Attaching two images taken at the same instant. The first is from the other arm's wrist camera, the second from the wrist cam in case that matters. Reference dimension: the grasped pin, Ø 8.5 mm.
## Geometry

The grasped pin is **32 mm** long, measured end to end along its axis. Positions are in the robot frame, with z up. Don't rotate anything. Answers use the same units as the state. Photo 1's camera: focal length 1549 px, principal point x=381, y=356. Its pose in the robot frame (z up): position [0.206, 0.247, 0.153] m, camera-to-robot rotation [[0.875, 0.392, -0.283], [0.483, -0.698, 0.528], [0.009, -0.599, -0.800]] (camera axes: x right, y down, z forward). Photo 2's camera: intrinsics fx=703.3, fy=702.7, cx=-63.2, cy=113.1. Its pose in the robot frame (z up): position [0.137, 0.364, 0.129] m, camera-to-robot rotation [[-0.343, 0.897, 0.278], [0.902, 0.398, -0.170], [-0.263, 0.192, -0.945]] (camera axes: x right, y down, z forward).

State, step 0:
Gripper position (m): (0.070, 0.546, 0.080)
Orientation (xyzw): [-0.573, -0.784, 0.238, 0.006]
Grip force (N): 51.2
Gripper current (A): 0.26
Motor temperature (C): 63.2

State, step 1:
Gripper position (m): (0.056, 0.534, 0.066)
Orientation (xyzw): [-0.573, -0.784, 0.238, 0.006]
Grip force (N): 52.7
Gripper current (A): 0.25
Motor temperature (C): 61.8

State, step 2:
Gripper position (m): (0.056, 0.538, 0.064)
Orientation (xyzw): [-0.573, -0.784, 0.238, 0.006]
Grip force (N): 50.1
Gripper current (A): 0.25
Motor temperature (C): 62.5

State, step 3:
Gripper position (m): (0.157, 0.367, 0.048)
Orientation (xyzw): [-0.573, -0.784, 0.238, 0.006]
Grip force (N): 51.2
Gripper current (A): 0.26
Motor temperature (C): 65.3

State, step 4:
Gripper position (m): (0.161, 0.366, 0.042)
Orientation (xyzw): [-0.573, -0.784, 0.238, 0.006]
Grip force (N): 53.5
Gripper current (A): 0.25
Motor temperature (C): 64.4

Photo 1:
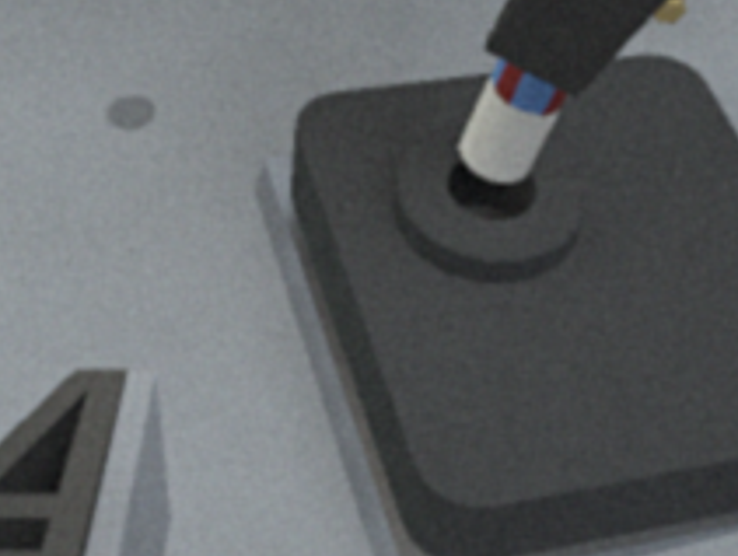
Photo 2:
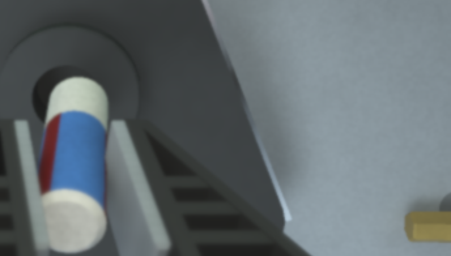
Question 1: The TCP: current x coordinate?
0.161 m
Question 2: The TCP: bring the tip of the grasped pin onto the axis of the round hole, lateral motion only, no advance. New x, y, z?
(0.162, 0.364, 0.042)
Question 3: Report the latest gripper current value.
0.25 A
